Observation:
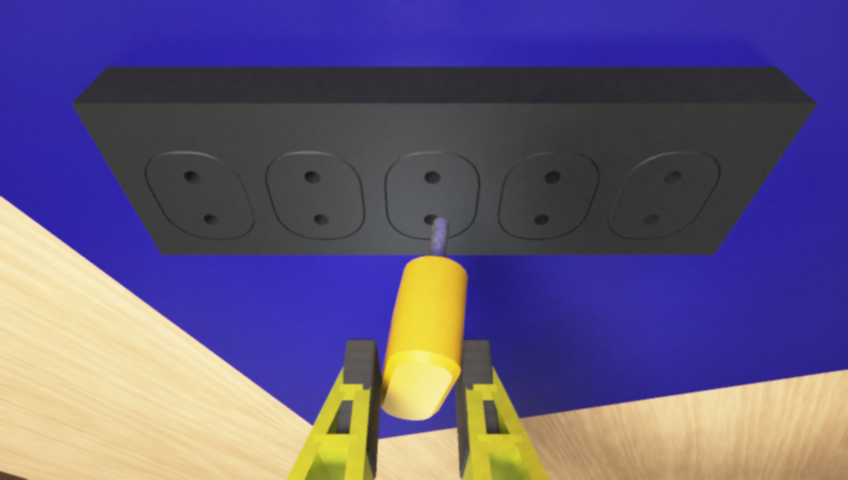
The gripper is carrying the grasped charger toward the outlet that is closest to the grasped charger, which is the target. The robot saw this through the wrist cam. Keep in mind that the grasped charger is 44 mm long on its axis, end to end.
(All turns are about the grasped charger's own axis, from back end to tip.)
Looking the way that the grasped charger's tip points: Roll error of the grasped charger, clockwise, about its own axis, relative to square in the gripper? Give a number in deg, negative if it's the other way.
9.6
